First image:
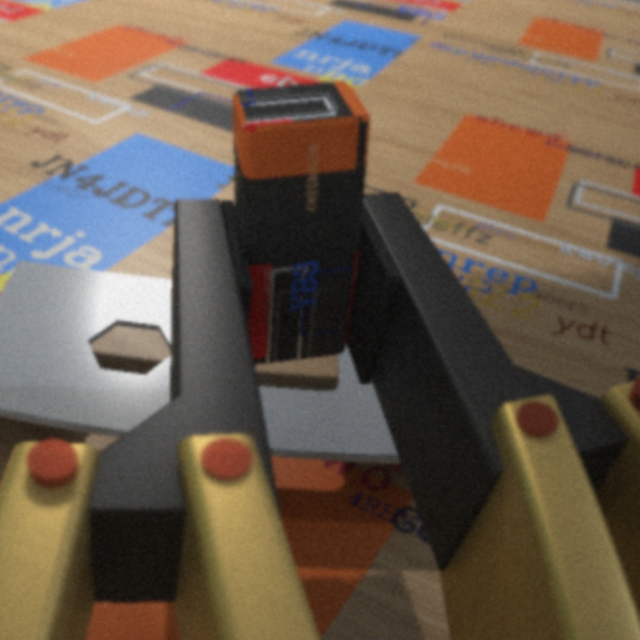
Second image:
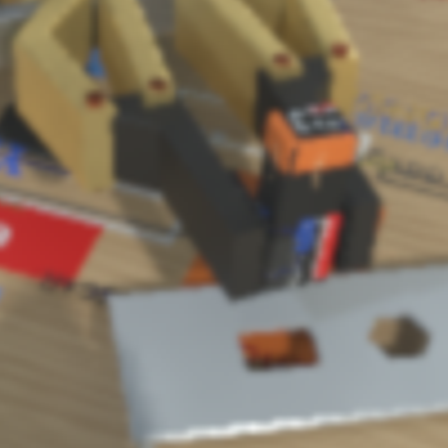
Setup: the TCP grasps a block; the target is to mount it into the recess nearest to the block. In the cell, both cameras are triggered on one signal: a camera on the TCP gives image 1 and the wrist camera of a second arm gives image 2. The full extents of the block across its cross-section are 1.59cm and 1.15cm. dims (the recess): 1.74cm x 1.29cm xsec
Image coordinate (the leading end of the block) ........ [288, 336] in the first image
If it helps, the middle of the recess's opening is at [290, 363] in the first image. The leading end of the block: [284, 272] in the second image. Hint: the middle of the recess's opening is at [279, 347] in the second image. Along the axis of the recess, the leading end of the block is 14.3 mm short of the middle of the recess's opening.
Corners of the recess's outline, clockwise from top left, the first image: [243, 335], [337, 342], [339, 392], [237, 384]
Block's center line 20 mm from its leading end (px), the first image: [295, 234]
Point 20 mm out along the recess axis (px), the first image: [305, 273]
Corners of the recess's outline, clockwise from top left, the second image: [235, 329], [310, 322], [323, 365], [246, 373]
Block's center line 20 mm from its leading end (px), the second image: [298, 201]
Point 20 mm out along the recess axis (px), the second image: [287, 285]
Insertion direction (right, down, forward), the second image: [0.00, 0.65, 0.76]
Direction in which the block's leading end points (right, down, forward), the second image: [-0.06, 0.70, 0.71]
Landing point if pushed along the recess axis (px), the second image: [279, 315]
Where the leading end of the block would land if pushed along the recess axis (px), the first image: [276, 399]
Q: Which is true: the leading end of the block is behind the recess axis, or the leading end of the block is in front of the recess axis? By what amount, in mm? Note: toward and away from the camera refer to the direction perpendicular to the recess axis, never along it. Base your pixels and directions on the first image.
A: 9.4 mm in front
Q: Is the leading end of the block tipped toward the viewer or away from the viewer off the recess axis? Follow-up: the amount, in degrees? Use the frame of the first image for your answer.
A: 4 degrees away
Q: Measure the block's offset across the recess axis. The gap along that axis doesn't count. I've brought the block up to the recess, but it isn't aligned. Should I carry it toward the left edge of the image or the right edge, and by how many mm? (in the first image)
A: The right edge, 1.0 mm
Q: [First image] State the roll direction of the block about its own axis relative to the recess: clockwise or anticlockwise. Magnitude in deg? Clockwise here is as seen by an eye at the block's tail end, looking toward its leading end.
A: 12 degrees anticlockwise
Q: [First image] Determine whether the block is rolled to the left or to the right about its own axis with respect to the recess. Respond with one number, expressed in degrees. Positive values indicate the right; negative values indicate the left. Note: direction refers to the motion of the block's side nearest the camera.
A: 12
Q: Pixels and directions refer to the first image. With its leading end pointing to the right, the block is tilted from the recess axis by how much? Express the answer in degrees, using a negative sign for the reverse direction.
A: 4
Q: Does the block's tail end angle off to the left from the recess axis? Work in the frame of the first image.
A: Yes
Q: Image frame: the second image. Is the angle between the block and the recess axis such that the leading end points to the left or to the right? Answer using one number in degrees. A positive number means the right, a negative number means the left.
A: -3
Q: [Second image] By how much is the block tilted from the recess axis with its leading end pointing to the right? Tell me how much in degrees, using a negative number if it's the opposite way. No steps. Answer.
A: -3
